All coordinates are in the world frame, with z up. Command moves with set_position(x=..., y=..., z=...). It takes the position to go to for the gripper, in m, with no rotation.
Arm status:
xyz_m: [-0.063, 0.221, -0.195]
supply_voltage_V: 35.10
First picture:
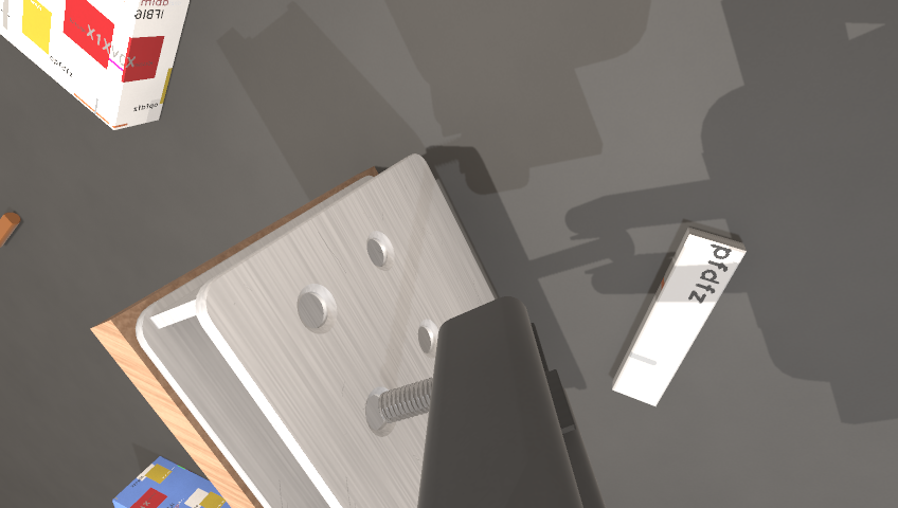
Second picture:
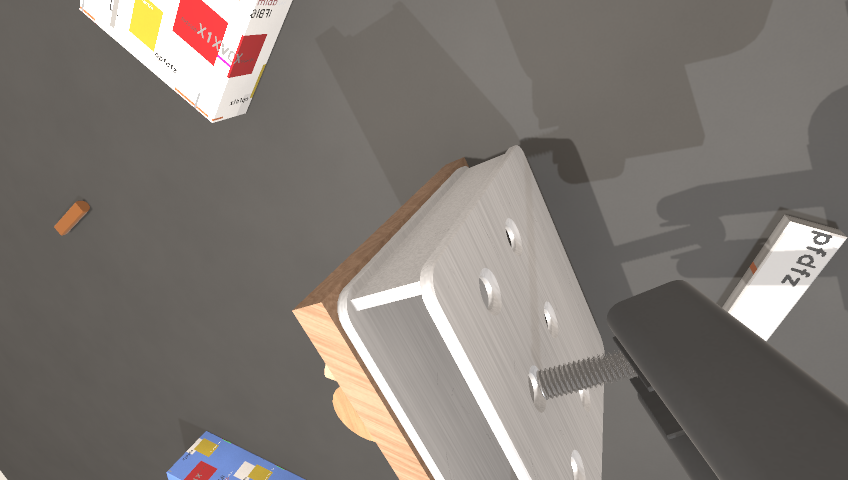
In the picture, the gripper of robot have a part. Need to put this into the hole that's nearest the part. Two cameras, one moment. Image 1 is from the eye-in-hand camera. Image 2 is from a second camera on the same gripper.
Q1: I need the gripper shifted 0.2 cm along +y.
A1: set_position(x=-0.063, y=0.223, z=-0.195)
